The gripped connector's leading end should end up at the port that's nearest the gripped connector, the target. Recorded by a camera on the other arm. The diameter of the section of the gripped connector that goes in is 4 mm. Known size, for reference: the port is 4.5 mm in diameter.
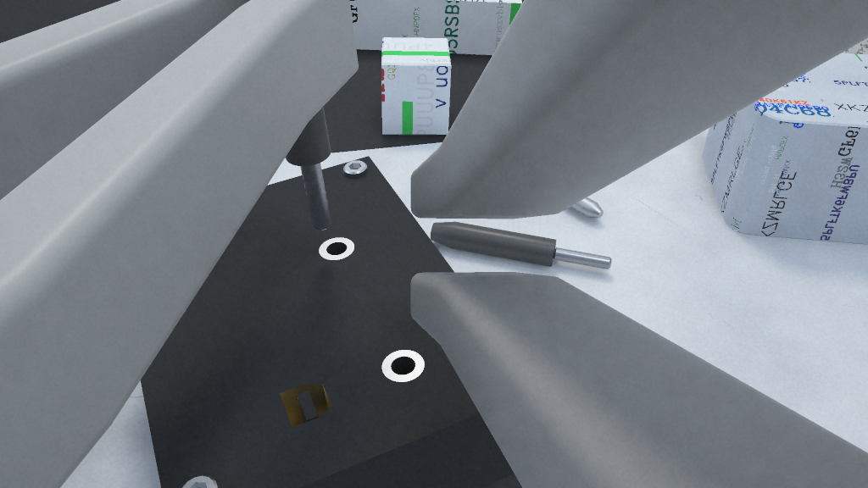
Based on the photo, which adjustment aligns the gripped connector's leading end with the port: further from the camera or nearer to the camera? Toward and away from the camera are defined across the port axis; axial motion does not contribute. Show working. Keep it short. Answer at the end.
Tip at (322, 226), port at (336, 248)
Gap along the axis ≈ 8.3 mm
Pushed straight in, it lands at (328, 256)
Its miss has a component of 6.1 px nearer to the camera
Scale that way ≈ 2.86 px/mm
Offset = 6.1 / 2.86 = 2.1 mm
Answer: Further
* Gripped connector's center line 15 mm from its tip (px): (310, 166)
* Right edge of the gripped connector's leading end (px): (329, 225)
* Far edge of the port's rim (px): (335, 242)
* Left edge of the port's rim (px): (326, 250)
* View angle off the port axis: 52°
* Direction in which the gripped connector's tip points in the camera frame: [0.06, 0.77, 0.63]
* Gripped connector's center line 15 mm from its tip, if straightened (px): (310, 166)
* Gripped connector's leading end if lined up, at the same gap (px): (331, 218)
